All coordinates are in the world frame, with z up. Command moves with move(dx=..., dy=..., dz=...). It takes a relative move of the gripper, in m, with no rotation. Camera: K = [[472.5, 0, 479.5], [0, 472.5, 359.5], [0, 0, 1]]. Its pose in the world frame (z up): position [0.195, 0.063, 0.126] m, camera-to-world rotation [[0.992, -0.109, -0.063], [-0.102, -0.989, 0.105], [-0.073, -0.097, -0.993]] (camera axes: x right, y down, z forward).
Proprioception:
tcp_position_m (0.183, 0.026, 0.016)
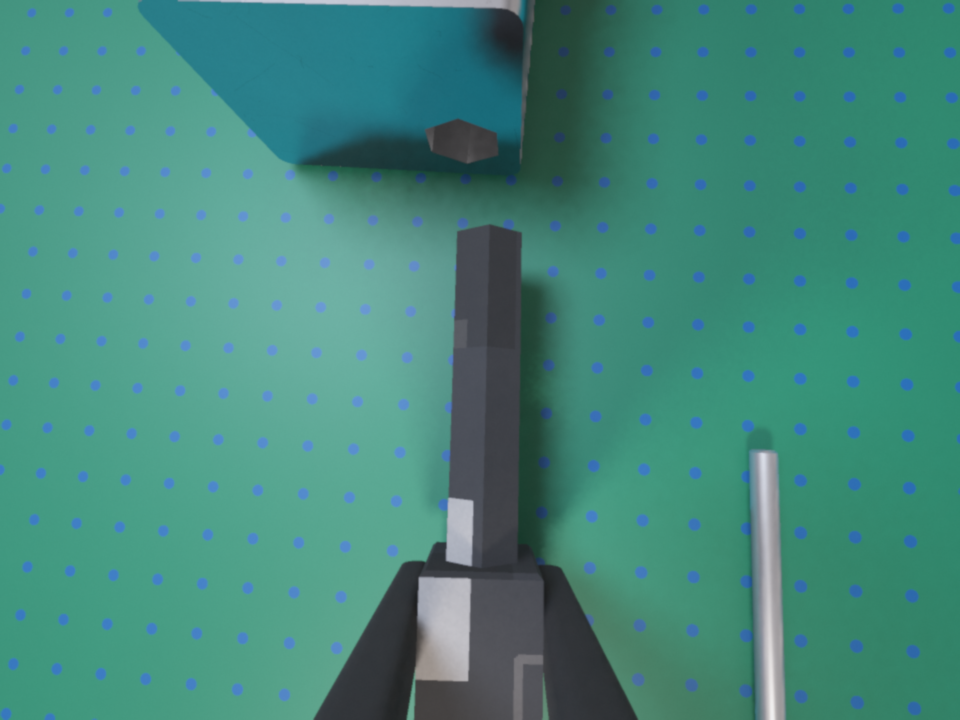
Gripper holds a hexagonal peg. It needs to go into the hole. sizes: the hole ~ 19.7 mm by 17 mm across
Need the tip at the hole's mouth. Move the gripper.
move(dx=-0.004, dy=0.026, dz=-0.002)
